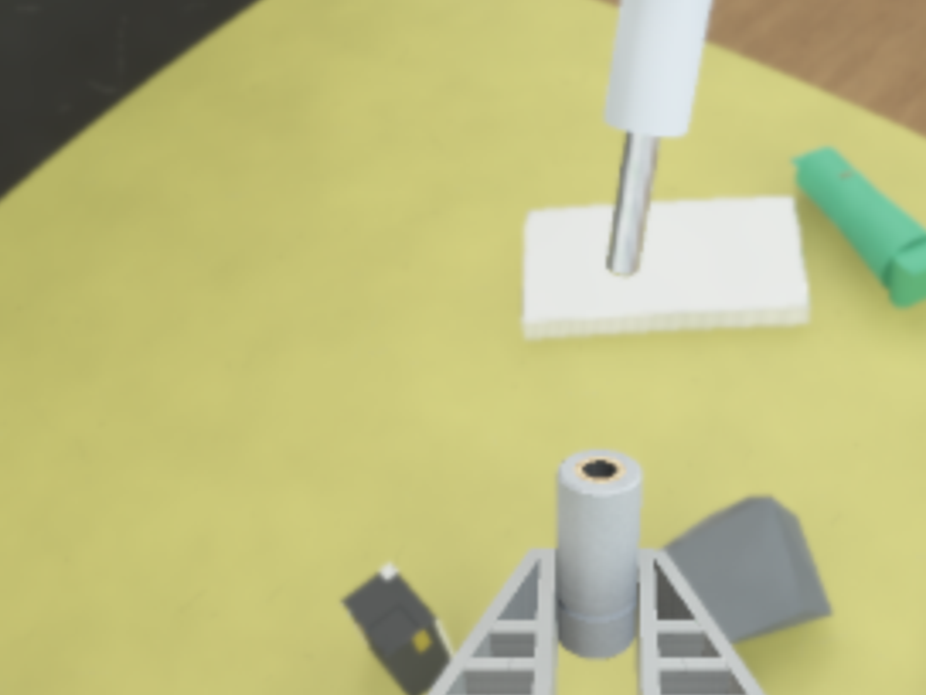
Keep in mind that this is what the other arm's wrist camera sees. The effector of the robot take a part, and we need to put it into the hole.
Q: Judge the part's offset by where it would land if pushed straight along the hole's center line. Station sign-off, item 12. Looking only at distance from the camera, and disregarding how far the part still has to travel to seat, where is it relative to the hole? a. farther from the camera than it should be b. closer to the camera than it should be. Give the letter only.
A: a
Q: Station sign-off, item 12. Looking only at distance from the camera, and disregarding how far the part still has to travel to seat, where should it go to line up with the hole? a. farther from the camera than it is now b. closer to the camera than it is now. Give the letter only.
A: b
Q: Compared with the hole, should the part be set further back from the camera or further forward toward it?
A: Further forward
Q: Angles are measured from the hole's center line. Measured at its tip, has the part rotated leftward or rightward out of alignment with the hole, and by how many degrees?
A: Leftward, 6°
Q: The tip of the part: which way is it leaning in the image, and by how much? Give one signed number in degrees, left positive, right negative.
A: 6°
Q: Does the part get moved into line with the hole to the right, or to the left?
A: left
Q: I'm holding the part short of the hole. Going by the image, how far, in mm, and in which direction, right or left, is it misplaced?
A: 1.7 mm, right
